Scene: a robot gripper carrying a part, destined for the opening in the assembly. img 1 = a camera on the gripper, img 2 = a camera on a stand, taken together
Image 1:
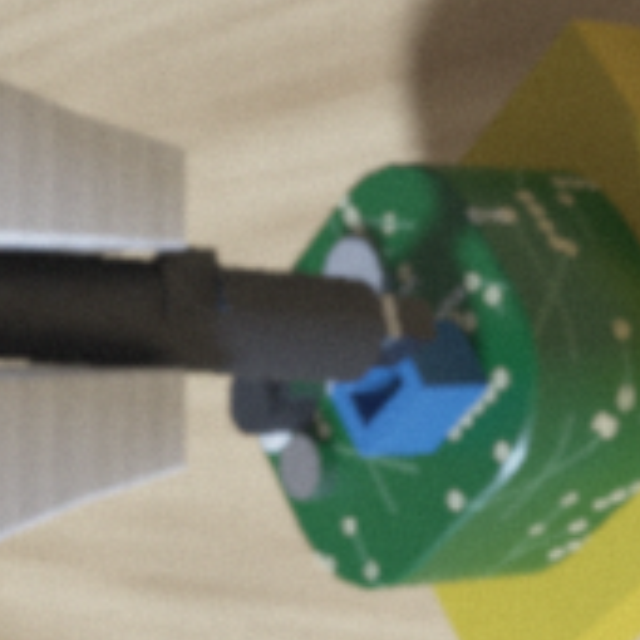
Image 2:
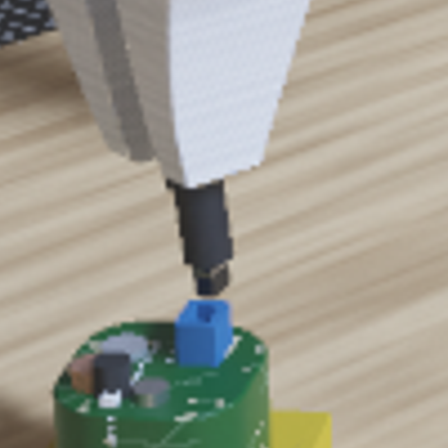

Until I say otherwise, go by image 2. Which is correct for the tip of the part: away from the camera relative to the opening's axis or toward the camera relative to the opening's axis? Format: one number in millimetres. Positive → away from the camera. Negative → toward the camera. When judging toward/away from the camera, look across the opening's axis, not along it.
5.9
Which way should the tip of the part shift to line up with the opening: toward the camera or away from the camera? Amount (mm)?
toward, 5.9 mm
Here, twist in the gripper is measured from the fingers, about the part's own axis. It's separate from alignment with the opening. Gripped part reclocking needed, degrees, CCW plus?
-25°
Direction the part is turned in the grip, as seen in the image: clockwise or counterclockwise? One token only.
counterclockwise
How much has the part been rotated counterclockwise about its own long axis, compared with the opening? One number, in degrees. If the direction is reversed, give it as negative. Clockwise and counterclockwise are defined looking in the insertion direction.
-14
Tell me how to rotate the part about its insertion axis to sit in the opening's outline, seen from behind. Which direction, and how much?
Counterclockwise, 14 degrees
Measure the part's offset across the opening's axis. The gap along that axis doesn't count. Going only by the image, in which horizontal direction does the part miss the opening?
Rightward
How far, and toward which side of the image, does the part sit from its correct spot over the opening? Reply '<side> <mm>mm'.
right 1.8mm
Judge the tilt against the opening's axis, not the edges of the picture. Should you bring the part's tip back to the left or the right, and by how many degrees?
The left, 5°
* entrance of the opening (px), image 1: [374, 388]
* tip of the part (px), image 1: [414, 335]
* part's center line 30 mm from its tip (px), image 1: [21, 304]
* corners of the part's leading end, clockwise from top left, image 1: [391, 331], [429, 304], [437, 339], [399, 365]
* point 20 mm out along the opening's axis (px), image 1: [138, 394]
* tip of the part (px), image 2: [214, 291]
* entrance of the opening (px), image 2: [202, 312]
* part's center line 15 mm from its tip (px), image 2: [199, 195]
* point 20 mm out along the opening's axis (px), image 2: [196, 182]
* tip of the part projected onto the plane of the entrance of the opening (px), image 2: [214, 294]
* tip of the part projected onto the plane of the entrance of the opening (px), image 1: [420, 335]
